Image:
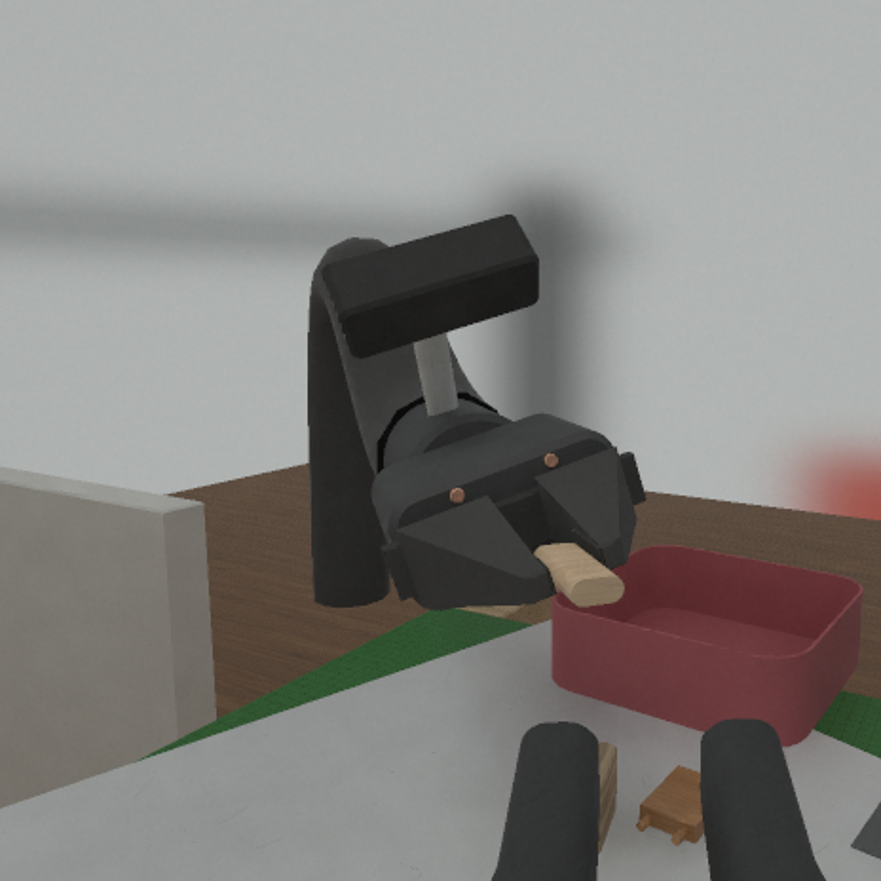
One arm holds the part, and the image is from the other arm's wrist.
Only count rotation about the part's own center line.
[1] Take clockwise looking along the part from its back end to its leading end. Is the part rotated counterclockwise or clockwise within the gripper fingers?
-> counterclockwise
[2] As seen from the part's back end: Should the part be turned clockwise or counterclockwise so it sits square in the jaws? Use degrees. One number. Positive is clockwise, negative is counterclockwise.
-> +17
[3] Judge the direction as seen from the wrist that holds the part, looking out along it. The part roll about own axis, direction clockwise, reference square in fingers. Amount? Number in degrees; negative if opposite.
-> -17
